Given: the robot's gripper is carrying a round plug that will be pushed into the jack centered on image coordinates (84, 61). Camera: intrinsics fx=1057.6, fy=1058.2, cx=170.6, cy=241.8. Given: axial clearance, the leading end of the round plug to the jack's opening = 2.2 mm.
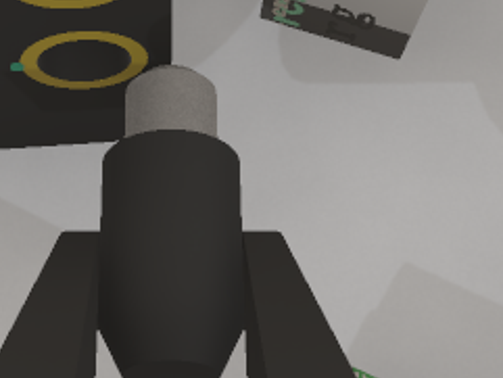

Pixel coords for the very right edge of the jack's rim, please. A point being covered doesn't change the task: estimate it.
(131, 58)
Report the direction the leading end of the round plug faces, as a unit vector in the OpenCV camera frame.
[0.00, -0.90, 0.44]
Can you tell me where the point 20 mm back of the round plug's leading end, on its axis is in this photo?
(171, 203)
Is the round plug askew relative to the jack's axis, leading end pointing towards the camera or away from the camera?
Away
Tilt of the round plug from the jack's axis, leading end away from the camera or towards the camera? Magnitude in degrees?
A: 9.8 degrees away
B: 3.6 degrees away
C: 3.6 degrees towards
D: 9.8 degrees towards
A
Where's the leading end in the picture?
(171, 83)
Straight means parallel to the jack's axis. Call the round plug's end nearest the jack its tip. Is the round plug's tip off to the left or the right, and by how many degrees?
The right, 4.3°
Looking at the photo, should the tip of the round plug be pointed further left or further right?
It should be pointed further left.
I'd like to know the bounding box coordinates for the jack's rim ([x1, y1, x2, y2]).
[36, 39, 131, 81]
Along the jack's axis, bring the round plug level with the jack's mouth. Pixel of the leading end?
(170, 69)
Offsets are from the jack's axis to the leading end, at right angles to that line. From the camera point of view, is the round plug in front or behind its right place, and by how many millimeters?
Behind, 4.6 mm
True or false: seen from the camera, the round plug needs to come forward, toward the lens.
True
